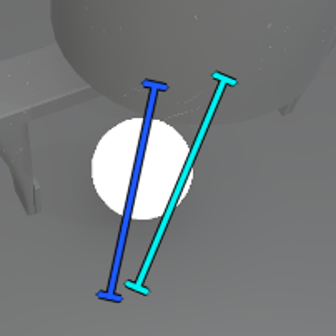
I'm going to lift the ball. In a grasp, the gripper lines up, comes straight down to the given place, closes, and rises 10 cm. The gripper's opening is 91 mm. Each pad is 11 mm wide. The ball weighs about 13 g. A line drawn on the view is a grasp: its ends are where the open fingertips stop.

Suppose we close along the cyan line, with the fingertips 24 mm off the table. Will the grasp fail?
Yes.
